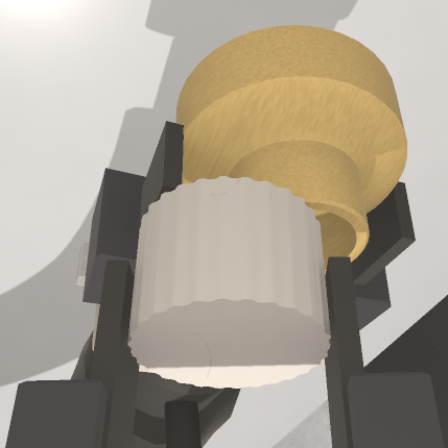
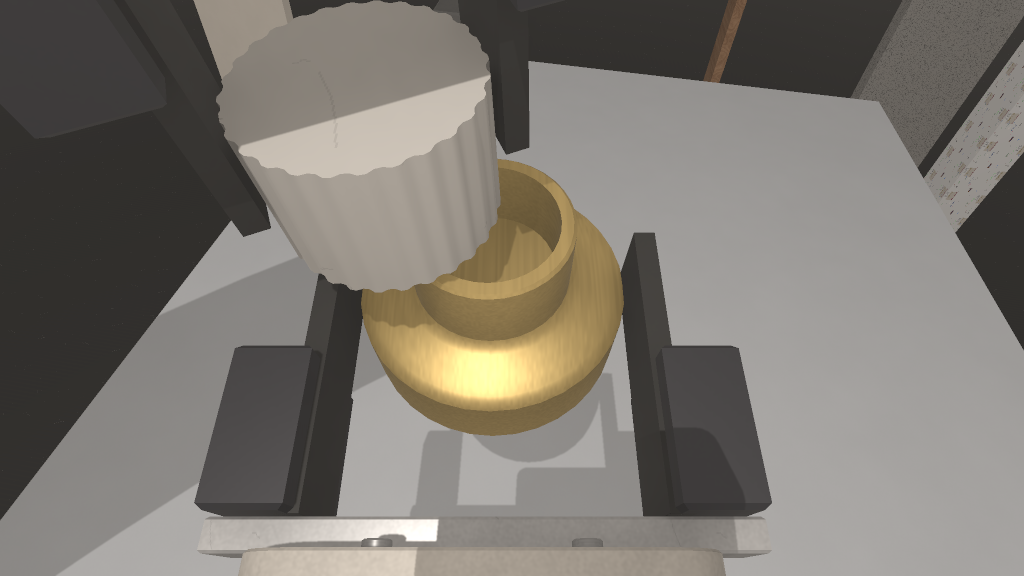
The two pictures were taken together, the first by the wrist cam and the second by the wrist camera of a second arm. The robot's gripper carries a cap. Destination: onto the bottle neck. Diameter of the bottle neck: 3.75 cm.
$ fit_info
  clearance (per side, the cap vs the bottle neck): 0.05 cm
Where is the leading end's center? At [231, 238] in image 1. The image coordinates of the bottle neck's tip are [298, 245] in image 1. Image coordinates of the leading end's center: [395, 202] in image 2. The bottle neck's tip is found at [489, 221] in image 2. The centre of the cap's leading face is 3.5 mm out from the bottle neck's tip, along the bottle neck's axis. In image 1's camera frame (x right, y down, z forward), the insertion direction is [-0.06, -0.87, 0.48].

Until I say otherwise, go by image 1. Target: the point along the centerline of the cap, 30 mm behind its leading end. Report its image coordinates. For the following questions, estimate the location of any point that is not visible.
[230, 348]
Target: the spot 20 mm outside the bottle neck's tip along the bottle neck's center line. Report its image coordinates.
[304, 312]
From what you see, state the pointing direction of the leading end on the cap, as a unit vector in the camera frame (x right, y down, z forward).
[-0.03, -0.86, 0.51]
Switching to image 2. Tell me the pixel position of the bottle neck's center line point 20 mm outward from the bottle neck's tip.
[485, 152]
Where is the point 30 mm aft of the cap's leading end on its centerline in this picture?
[355, 79]
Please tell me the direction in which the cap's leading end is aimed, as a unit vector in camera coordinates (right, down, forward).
[0.04, 0.54, 0.84]
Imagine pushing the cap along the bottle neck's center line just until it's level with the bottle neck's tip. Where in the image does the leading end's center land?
[398, 213]
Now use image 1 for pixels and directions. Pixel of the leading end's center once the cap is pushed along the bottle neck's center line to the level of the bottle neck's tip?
[231, 226]
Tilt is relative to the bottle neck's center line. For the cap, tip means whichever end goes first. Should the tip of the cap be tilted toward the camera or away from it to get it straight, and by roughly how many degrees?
Toward the camera, 2°
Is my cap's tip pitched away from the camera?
Yes.
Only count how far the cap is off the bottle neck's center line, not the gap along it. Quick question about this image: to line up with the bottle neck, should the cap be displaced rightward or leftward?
It should be displaced rightward.
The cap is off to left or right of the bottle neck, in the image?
Left
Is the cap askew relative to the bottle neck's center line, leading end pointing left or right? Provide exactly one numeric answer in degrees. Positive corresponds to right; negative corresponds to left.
1
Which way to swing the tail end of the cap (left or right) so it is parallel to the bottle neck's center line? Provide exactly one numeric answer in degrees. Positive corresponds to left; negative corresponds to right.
-1
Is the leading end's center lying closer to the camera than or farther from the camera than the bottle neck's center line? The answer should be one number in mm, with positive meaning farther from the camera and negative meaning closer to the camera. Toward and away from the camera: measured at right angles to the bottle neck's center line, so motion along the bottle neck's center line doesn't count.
-10.0
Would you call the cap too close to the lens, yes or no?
Yes
